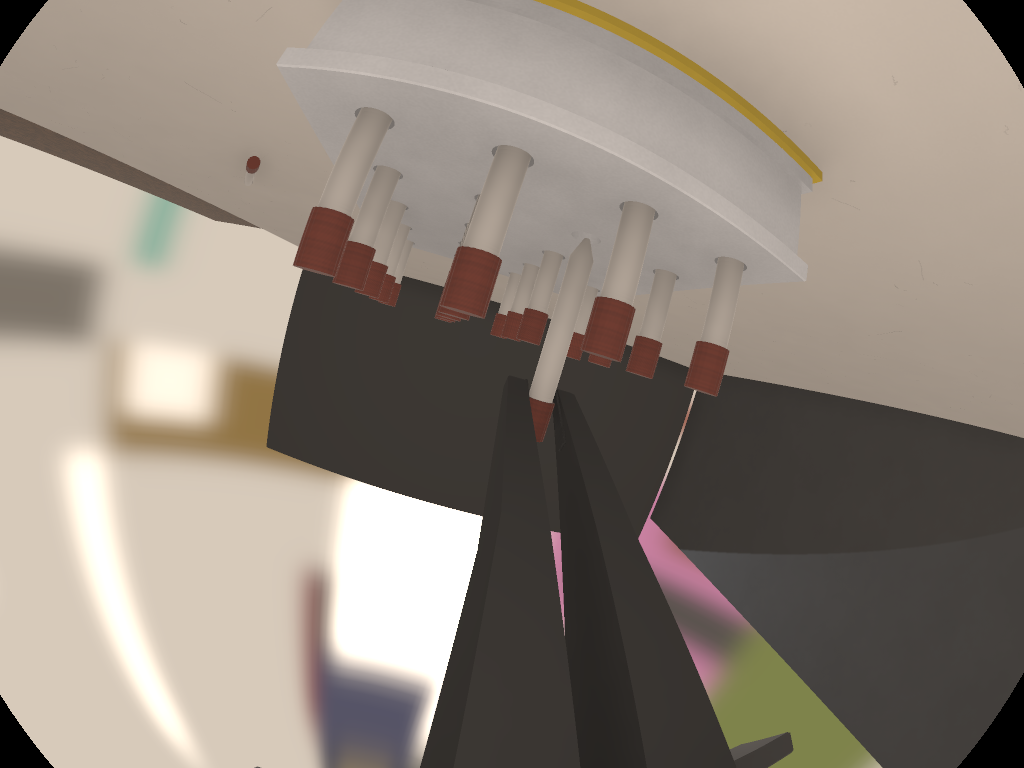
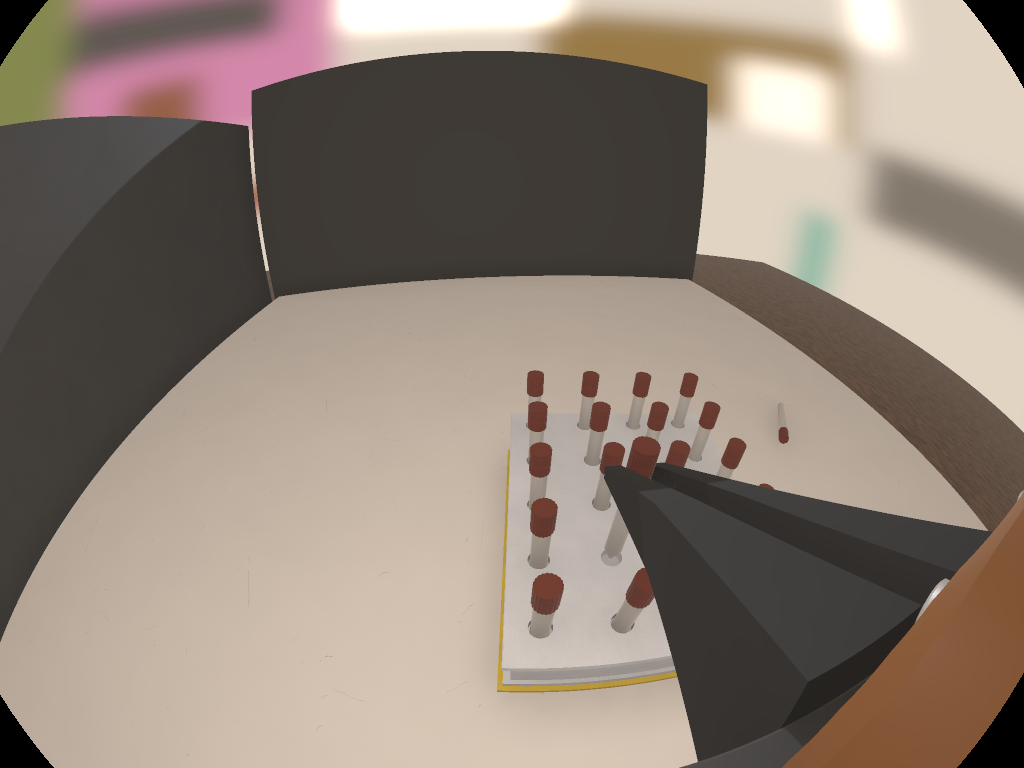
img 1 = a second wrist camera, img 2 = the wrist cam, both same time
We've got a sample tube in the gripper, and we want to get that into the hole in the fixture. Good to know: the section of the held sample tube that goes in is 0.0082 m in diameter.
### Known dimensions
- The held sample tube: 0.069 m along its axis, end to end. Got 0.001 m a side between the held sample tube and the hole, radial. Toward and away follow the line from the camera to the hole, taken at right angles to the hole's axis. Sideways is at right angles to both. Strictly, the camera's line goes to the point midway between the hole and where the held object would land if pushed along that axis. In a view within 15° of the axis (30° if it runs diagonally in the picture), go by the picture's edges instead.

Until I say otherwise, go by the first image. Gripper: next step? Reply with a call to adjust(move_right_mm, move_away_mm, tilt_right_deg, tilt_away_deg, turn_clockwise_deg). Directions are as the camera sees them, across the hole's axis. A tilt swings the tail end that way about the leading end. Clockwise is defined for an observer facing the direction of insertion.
adjust(-0.5, -0.6, 0, 0, 0)
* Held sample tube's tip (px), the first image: (587, 239)
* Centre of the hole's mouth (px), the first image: (586, 237)
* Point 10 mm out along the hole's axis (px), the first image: (578, 264)
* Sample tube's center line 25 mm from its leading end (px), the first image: (567, 308)
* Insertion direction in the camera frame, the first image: [0.29, -0.95, -0.09]
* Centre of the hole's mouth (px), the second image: (611, 557)
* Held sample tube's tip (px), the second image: (610, 556)
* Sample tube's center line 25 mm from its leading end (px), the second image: (621, 525)
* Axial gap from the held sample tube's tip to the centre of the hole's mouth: 0.0 cm
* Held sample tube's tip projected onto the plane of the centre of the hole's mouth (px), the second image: (610, 556)
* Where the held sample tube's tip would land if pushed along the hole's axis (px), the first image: (587, 238)
